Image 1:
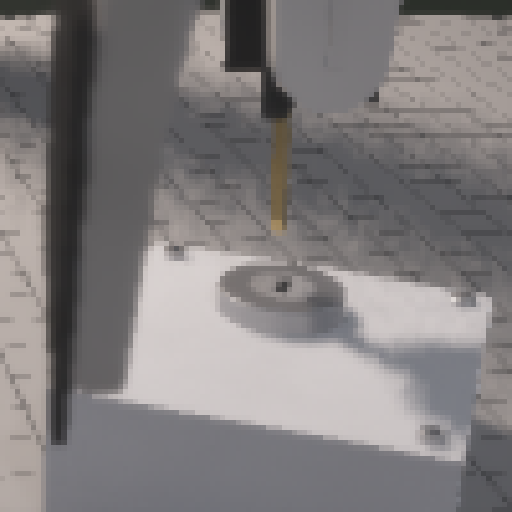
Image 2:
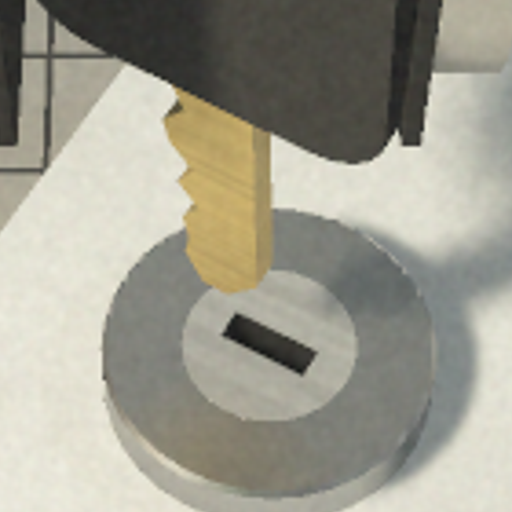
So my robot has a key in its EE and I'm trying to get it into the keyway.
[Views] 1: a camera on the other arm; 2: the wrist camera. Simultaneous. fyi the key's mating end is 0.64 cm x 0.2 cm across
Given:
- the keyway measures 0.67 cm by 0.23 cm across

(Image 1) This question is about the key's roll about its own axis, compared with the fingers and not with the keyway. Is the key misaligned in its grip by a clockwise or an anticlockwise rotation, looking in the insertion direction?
Clockwise
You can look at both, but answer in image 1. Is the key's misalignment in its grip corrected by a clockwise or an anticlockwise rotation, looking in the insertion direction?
Anticlockwise
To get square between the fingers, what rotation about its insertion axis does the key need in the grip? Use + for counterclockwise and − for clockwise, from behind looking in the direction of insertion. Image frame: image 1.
31°
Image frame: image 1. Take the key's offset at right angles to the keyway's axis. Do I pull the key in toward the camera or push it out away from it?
Pull it in toward the camera, 2.9 mm.
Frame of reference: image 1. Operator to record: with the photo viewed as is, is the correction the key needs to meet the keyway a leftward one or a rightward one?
Rightward
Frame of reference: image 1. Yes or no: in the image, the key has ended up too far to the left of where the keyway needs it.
Yes
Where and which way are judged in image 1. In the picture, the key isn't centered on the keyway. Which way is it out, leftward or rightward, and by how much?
Leftward, 1.6 mm
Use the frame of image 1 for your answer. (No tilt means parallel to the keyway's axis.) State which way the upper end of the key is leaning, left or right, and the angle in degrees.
Left, 3 degrees
